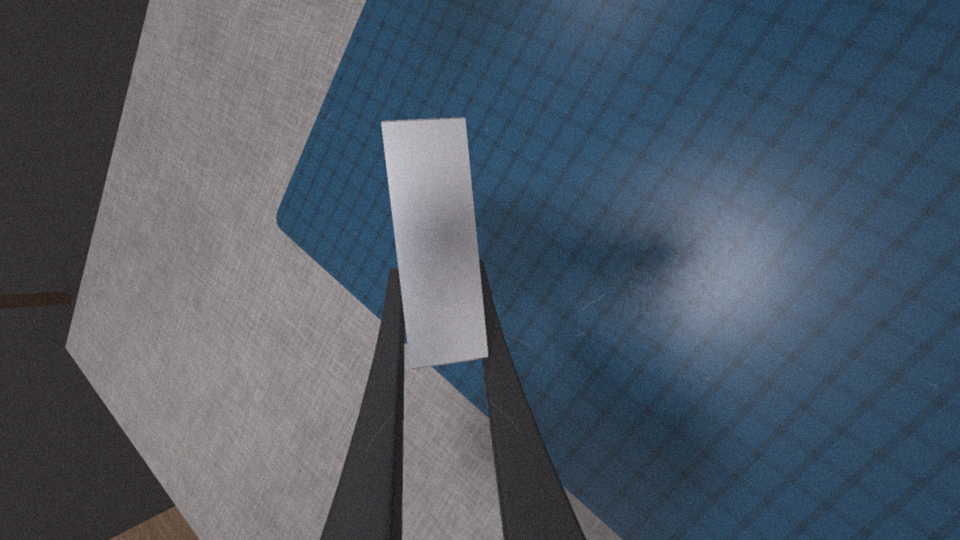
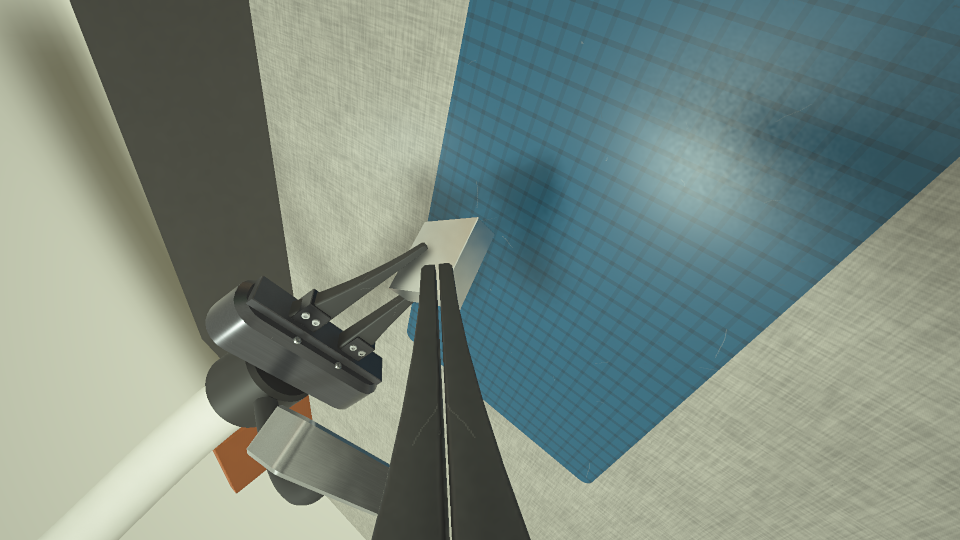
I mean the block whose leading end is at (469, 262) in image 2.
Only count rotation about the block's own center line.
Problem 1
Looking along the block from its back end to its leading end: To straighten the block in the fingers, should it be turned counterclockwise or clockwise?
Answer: Counterclockwise
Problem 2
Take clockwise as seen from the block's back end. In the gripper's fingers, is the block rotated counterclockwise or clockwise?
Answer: Clockwise
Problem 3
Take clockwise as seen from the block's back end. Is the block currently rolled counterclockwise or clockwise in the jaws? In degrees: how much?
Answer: Clockwise, 7°
